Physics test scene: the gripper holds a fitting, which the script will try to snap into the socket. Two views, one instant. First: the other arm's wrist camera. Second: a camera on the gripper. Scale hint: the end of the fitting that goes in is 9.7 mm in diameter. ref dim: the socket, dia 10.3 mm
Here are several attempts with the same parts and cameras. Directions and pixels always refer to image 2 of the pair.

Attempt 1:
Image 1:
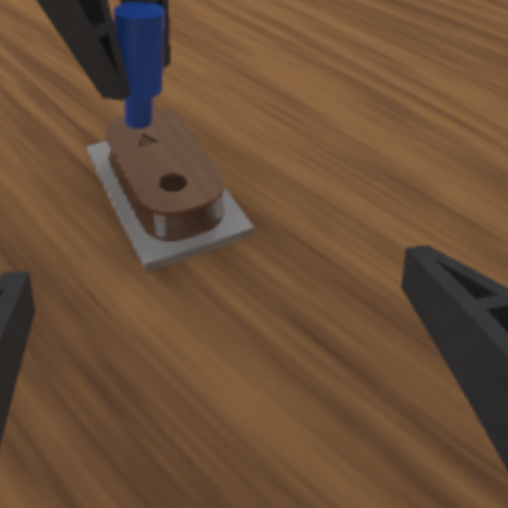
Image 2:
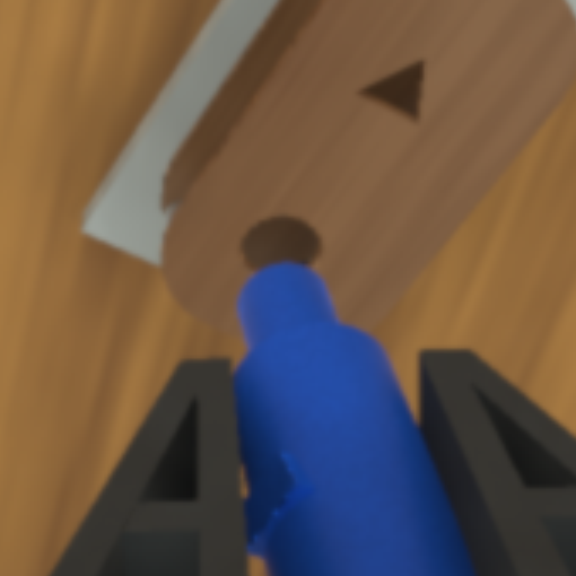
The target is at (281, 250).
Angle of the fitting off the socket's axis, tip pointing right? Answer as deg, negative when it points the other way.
-7

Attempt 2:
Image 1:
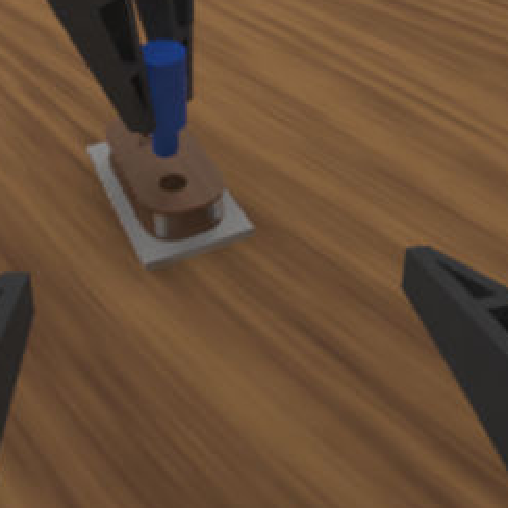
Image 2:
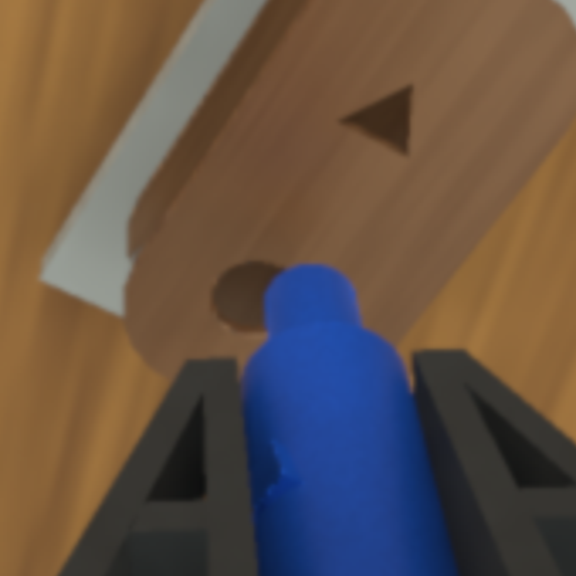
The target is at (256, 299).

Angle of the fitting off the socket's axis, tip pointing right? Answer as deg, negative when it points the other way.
0

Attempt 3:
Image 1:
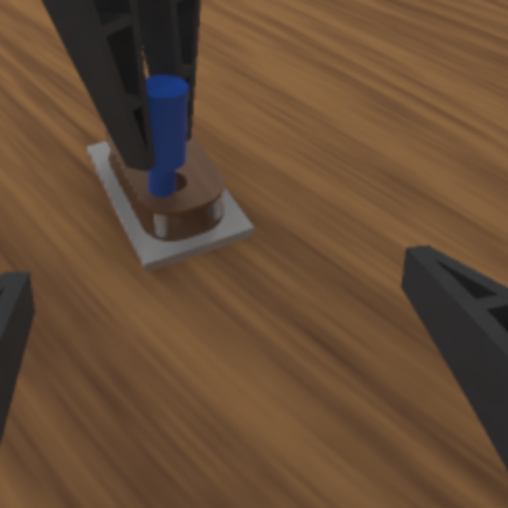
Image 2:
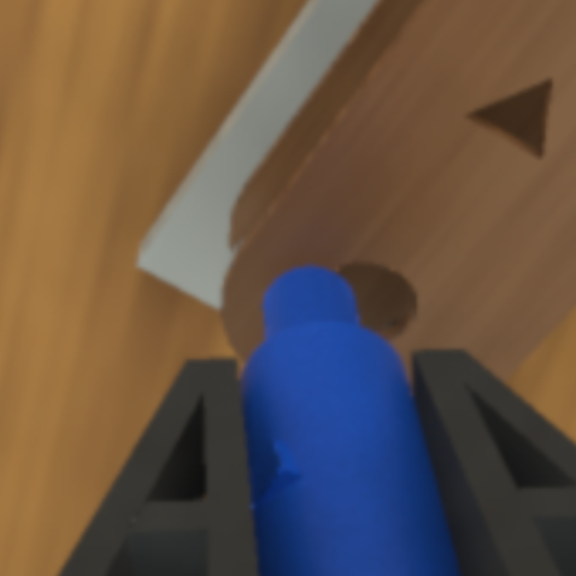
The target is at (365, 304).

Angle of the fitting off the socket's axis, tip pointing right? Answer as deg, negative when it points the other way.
-7

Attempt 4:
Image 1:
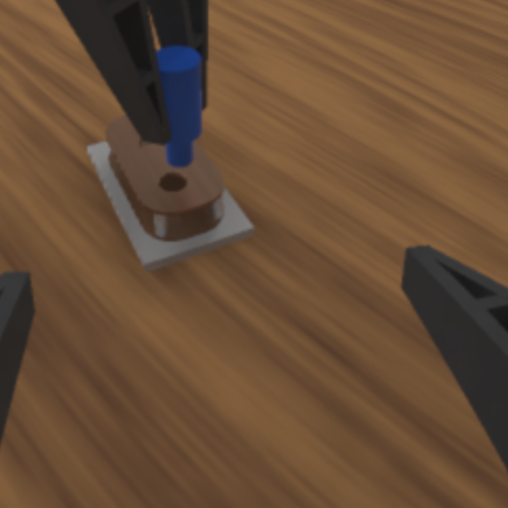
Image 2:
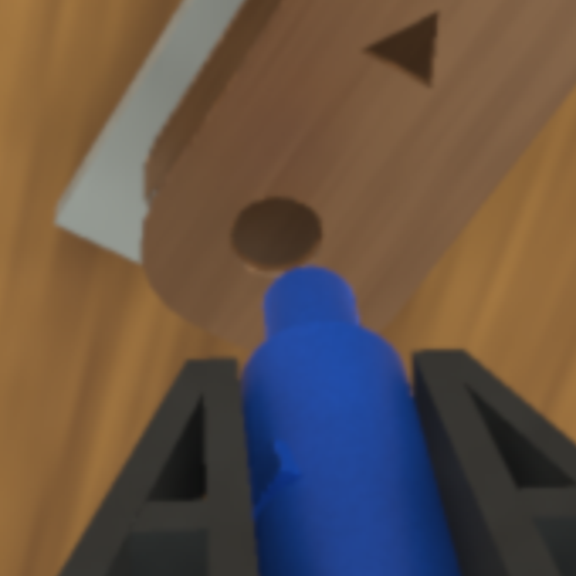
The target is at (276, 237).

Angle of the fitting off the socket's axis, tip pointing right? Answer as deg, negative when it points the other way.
0

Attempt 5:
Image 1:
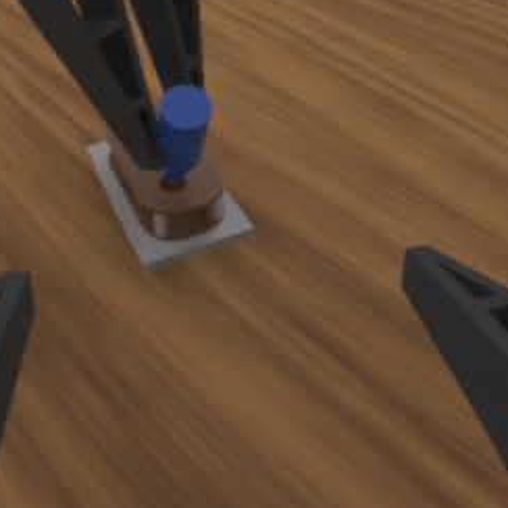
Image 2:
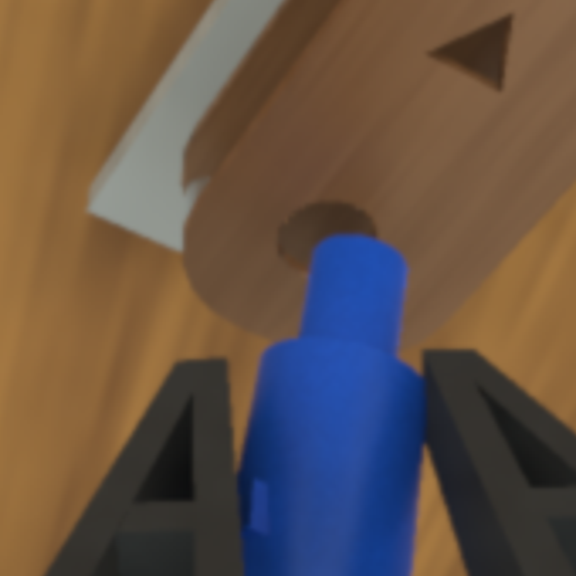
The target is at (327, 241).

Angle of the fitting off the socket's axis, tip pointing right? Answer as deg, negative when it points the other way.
17
